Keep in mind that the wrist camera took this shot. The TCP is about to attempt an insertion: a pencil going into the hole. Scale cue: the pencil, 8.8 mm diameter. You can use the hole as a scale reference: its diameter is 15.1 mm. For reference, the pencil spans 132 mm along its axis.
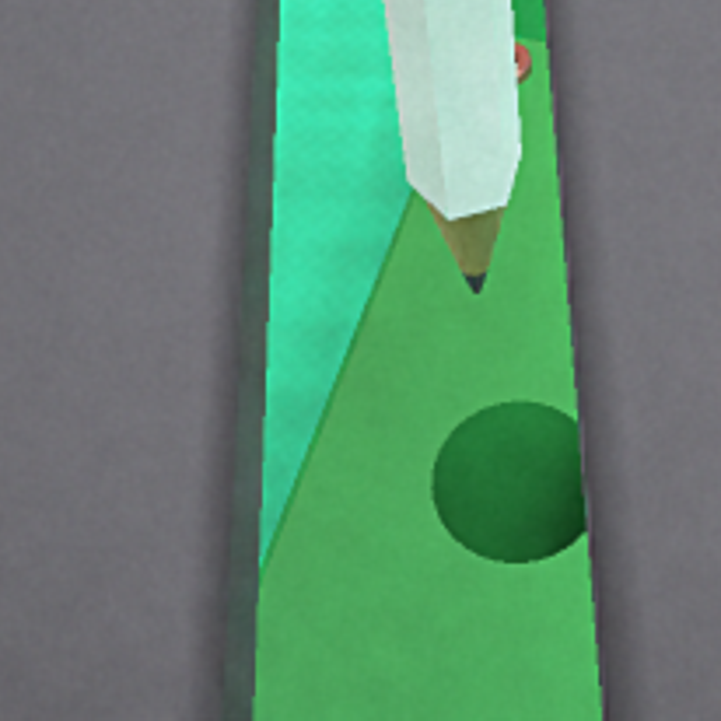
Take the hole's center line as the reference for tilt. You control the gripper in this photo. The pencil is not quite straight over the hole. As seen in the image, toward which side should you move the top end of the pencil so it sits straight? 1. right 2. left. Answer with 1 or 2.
2
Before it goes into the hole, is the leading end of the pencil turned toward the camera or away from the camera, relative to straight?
away
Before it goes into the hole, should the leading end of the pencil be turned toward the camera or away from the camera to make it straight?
toward
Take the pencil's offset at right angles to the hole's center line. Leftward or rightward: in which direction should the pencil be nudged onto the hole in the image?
Rightward
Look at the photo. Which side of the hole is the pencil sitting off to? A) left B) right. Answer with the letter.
A
